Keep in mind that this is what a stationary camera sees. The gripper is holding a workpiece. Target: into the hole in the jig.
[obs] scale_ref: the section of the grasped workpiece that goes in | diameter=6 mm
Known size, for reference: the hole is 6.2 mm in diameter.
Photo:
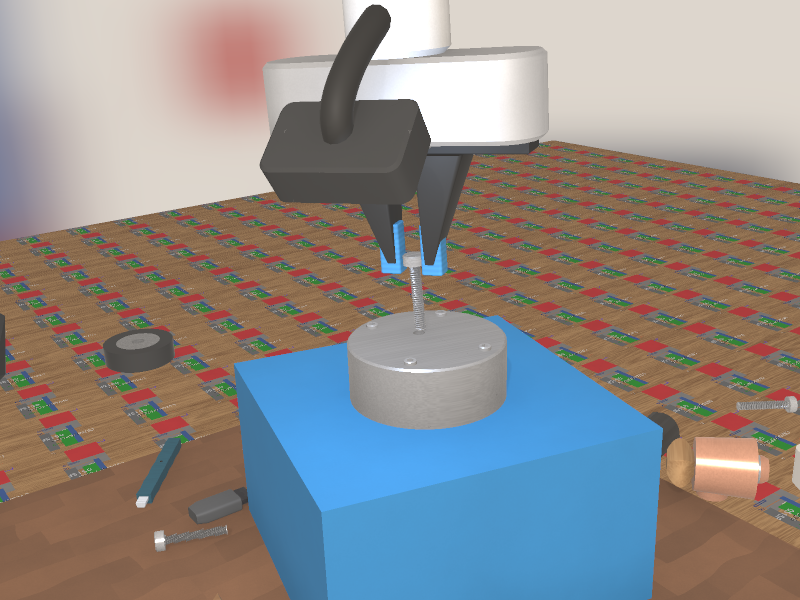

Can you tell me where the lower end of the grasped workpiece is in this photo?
[420, 328]
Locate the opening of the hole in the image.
[419, 332]
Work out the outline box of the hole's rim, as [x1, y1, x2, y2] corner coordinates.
[413, 330, 424, 334]
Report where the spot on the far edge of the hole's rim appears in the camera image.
[418, 330]
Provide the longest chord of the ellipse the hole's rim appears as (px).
12 px
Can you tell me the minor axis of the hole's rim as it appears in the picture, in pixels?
4 px
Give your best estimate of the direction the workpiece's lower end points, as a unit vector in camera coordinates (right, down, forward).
[0.10, 0.94, 0.32]
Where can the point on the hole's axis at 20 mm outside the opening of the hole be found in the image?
[417, 296]
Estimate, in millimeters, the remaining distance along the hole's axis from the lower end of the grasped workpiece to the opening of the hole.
1.8 mm
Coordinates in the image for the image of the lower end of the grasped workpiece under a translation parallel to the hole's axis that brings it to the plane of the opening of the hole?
[420, 331]
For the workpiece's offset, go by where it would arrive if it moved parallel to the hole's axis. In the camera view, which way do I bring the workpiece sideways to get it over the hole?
To the left
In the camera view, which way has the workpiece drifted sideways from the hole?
To the right
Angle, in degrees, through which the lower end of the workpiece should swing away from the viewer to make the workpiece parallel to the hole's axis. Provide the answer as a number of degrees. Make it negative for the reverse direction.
1
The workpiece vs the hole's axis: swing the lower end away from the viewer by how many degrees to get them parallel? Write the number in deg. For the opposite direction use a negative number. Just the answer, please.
1
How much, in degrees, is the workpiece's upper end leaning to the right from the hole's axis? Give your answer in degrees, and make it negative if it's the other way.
-4
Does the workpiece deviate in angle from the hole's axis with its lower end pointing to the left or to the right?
Right
